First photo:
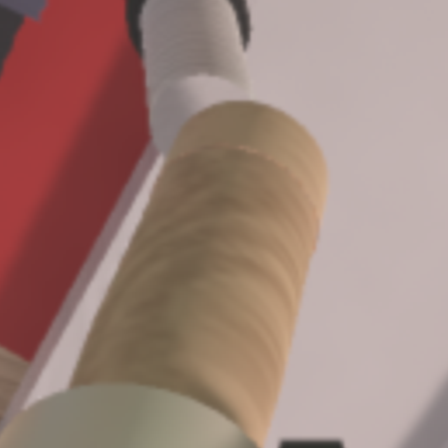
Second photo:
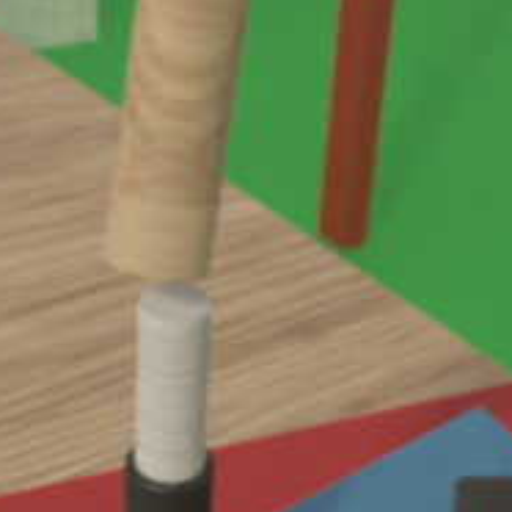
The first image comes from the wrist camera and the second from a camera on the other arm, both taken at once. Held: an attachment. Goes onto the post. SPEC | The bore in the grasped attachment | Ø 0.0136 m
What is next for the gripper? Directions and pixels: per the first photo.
Swing the attachment's back end 13° to the right and 2° further from the camera, pivoting on its leading end. Shift the attachment 4.2 mm to the left and 2.4 mm nearer to the camera. Then push it straight on.
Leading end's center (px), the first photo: [250, 174]
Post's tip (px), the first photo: [206, 127]
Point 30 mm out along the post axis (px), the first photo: [225, 242]
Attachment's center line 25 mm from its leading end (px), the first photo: [216, 274]
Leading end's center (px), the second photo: [156, 263]
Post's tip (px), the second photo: [175, 301]
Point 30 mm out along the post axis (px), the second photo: [181, 148]
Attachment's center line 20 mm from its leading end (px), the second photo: [172, 151]
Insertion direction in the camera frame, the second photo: [-0.05, 0.88, 0.47]
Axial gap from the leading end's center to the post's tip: 9.5 mm
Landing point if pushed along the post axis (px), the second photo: [154, 310]
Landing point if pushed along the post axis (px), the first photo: [243, 141]
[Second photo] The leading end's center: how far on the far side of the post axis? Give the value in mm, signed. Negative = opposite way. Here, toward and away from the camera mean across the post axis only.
-3.1
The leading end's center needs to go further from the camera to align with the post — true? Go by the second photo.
Yes
